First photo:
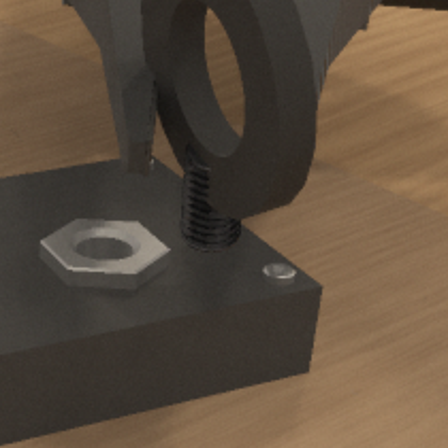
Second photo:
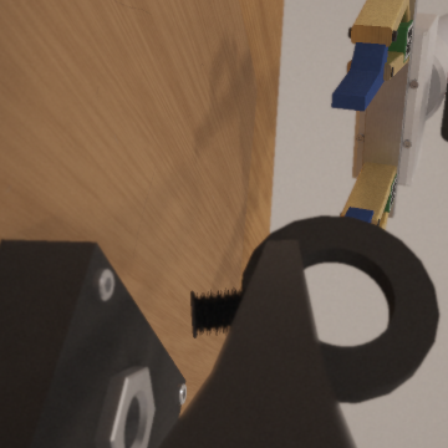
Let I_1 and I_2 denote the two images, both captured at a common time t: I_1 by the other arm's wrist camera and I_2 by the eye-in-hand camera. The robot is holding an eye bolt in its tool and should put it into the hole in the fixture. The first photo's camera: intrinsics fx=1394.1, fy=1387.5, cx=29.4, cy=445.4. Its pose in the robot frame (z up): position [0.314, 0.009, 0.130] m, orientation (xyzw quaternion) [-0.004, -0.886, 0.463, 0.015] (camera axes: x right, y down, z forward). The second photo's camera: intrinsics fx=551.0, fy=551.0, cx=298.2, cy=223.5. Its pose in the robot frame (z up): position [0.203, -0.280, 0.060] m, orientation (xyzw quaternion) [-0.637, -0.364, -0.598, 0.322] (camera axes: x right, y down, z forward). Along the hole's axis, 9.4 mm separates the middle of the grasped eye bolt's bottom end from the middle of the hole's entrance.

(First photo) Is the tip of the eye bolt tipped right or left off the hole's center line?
right

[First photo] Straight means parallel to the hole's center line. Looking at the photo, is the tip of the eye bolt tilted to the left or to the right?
To the right.

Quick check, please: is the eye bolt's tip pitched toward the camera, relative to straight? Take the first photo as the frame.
No

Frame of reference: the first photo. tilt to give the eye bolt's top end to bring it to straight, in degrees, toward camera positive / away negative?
-15.7°

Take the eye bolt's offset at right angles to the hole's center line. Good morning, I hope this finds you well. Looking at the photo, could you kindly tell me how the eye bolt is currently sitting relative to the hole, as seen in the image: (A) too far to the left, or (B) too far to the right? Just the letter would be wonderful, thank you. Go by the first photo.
B

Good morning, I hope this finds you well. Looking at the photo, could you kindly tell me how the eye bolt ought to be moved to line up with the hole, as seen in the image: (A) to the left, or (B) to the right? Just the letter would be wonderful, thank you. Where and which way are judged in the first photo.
A

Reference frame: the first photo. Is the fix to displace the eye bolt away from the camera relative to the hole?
Yes

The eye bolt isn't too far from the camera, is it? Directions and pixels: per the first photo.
No, it isn't.
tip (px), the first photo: (210, 233)
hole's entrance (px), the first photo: (104, 243)
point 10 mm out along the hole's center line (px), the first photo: (108, 191)
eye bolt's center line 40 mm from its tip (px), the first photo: (228, 19)
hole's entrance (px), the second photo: (136, 423)
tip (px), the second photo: (191, 314)
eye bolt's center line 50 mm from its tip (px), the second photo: (422, 293)
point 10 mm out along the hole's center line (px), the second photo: (186, 426)
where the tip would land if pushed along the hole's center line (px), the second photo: (146, 312)
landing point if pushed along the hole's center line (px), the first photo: (204, 284)

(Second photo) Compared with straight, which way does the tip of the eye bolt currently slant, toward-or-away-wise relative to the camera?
Toward the camera
